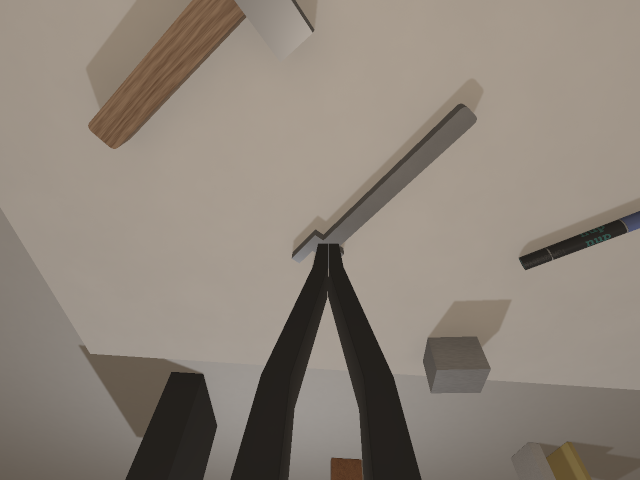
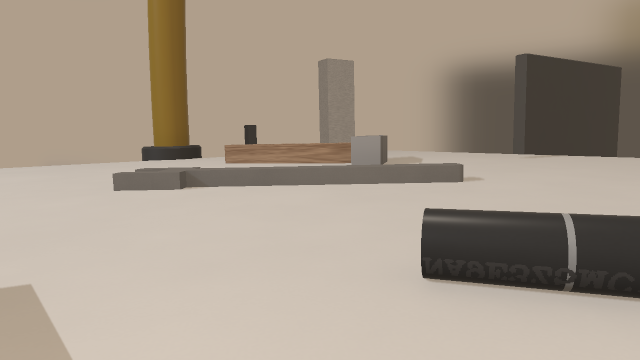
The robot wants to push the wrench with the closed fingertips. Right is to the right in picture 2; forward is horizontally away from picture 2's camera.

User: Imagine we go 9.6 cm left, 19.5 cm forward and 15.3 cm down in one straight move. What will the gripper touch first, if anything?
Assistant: The hammer
